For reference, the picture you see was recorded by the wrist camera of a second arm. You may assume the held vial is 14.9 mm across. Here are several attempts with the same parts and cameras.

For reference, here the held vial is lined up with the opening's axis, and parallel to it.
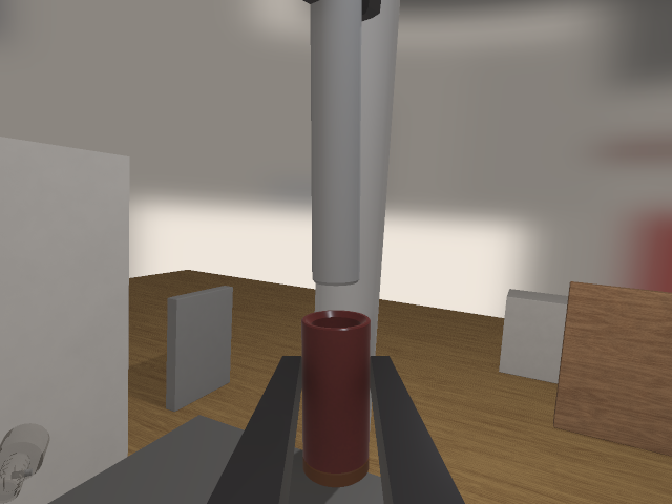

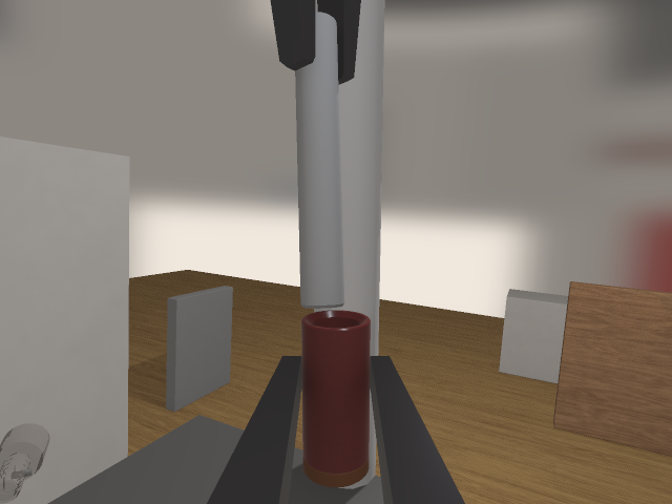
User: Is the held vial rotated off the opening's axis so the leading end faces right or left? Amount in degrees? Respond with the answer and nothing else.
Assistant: right, 1°
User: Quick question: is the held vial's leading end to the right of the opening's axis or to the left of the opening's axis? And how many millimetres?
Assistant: left, 4.3 mm
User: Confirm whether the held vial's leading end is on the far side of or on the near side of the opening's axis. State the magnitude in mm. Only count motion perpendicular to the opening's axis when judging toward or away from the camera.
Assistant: far side, 9.8 mm
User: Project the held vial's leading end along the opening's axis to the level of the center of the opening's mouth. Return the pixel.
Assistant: (322, 310)

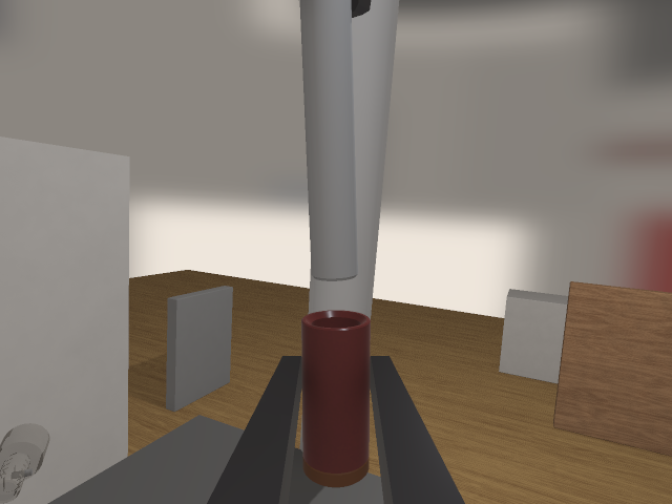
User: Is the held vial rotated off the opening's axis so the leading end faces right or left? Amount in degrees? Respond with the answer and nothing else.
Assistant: right, 2°
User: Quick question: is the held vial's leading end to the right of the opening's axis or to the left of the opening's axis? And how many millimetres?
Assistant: left, 0.4 mm
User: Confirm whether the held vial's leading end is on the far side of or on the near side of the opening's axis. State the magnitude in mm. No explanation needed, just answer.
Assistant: far side, 3.2 mm
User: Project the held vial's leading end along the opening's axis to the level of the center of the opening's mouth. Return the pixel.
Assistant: (334, 316)

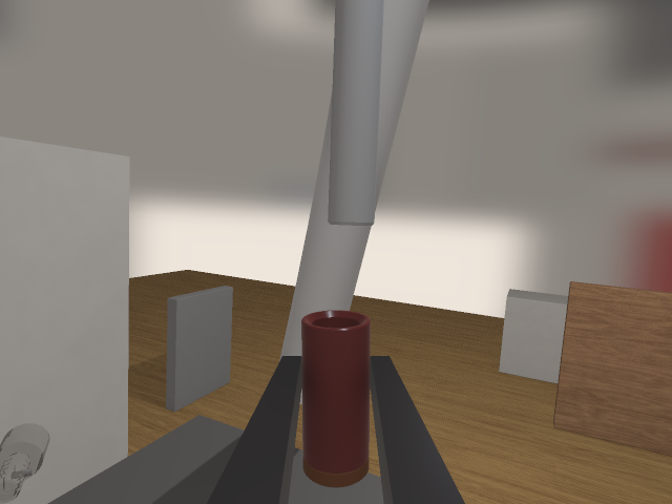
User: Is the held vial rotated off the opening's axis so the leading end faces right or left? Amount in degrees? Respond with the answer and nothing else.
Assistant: left, 2°
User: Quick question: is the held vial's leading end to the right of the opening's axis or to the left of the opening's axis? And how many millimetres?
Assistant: right, 4.7 mm
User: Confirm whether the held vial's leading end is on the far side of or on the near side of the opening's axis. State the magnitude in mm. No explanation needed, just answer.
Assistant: far side, 5.1 mm
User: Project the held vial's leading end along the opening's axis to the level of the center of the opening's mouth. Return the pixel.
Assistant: (350, 314)

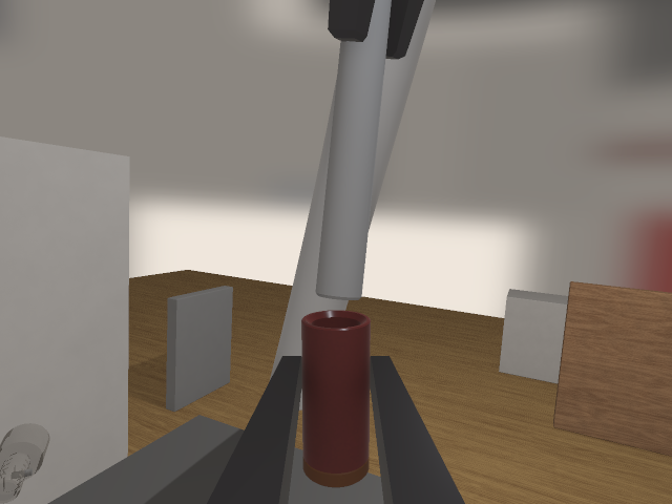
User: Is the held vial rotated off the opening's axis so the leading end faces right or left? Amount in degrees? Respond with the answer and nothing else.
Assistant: left, 6°
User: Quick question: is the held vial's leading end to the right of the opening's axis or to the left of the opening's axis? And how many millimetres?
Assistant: right, 0.7 mm
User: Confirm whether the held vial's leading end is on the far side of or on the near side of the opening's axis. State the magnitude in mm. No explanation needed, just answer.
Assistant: far side, 2.4 mm
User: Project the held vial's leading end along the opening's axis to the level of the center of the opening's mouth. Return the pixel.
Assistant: (338, 316)

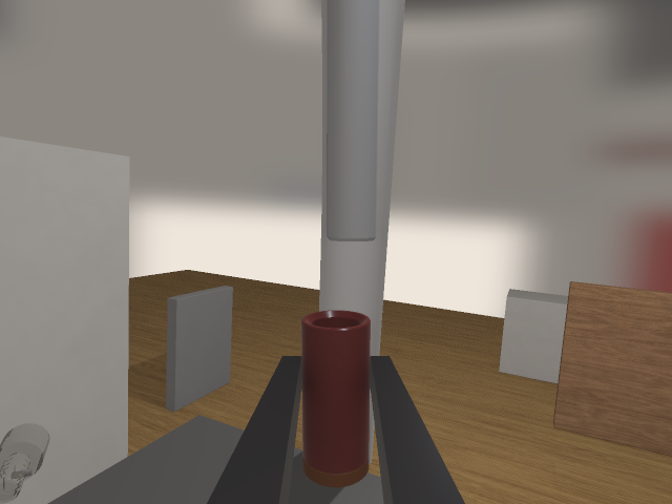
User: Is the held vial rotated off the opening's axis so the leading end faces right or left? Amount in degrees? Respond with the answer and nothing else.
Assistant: 0°
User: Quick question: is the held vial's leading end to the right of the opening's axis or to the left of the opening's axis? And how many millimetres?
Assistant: right, 4.7 mm
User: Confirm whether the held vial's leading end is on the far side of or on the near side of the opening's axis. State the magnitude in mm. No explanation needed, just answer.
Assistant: near side, 3.4 mm
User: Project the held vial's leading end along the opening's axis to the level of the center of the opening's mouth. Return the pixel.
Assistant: (351, 321)
